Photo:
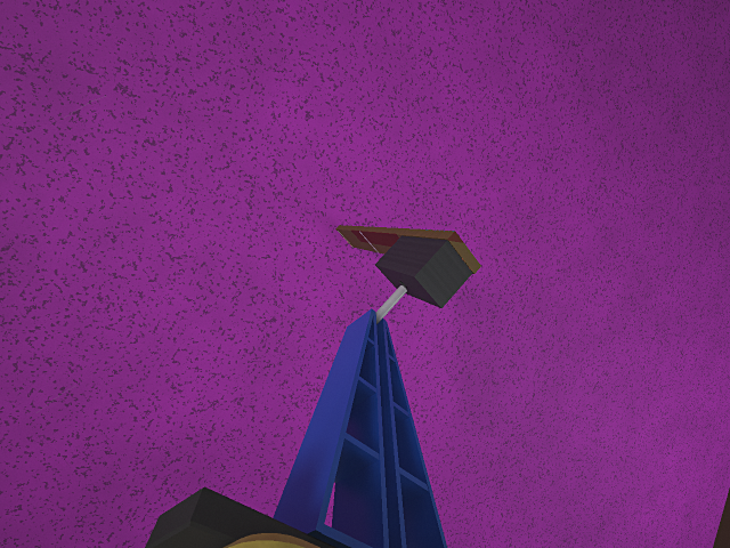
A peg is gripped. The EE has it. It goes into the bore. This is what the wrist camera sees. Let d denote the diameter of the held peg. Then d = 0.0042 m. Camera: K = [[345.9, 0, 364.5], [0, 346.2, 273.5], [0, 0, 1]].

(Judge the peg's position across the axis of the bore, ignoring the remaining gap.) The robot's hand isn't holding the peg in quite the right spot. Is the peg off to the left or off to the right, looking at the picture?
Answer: It's off to the right.
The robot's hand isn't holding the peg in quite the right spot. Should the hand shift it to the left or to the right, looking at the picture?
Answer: It should shift it to the left.
